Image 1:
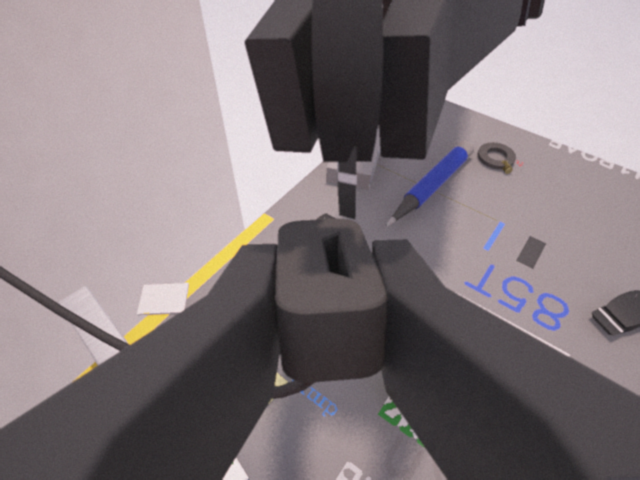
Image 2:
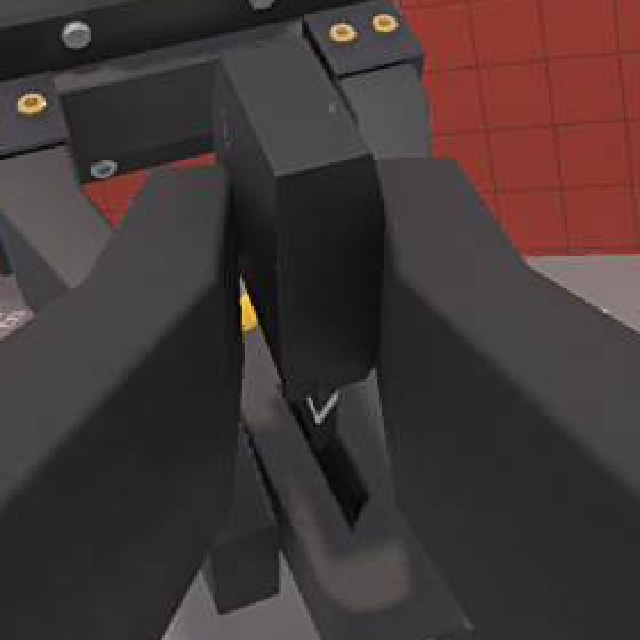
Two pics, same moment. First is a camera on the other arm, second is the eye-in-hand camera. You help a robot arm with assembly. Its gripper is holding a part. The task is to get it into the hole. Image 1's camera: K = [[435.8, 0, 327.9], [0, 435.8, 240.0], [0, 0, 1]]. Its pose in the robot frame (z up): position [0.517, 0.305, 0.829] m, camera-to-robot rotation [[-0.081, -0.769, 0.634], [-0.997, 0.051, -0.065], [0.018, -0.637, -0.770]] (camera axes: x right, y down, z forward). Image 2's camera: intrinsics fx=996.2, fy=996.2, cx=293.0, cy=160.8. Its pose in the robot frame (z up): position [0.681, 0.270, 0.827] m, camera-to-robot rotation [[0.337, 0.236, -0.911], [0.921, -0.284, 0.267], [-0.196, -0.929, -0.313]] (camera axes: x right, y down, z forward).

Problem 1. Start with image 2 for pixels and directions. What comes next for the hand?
Roll the part 5° anticlockwise, as seen from its rear end. Shift the part 2.8 mm to the right and 1.2 mm nearer to the camera. Then guide it straight in.
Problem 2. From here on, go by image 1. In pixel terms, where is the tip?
(345, 202)
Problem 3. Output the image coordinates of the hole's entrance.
(334, 253)
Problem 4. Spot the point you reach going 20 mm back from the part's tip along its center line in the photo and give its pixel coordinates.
(345, 100)
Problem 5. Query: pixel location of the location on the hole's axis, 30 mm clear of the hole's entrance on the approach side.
(332, 113)
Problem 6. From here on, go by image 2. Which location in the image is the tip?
(302, 383)
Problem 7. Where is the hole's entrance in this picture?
(327, 447)
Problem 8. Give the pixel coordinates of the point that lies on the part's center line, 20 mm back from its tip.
(298, 273)
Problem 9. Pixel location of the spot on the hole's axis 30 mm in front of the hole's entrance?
(325, 296)
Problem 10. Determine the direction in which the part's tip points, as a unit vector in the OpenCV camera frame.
[0.03, 0.73, 0.68]
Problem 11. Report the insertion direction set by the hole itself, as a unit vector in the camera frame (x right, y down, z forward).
[0.03, 0.73, 0.68]
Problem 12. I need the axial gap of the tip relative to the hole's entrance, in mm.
12.5
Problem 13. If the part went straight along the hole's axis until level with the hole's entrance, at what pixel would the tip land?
(305, 440)
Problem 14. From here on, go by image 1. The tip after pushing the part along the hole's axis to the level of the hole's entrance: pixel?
(345, 257)
